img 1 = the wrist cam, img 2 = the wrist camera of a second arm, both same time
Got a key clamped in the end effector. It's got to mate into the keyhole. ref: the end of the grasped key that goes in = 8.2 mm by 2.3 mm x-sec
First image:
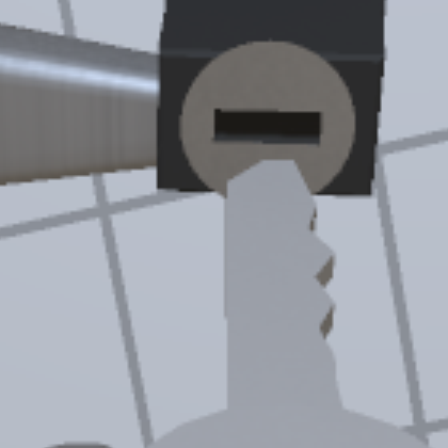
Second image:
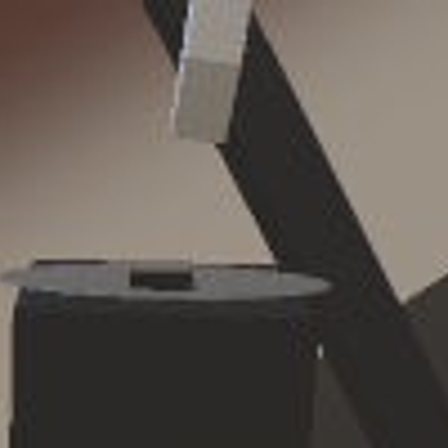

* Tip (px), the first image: (277, 173)
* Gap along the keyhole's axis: 5.6 mm
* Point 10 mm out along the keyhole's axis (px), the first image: (264, 184)
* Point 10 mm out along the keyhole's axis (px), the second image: (173, 26)

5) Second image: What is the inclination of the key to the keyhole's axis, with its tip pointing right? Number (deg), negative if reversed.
-7

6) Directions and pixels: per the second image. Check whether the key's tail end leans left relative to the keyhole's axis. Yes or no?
No
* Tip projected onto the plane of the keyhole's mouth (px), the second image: (189, 279)
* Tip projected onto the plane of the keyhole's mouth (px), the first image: (279, 141)
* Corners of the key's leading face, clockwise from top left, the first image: (262, 160), (294, 160), (292, 185), (261, 185)
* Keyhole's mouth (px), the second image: (162, 281)
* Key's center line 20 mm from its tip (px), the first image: (283, 330)

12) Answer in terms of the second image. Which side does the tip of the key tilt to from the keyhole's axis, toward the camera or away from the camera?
Toward

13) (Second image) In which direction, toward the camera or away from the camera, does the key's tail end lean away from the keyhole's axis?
Away

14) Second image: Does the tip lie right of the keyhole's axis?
Yes

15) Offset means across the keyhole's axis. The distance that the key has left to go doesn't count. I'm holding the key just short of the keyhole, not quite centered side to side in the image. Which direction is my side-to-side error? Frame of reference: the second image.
Rightward.
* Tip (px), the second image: (196, 140)

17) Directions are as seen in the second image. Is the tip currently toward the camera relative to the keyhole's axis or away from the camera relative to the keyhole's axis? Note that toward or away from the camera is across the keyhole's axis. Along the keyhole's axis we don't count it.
Away
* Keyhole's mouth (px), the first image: (267, 127)

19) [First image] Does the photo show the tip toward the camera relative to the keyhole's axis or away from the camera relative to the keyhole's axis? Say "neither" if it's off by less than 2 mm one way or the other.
neither
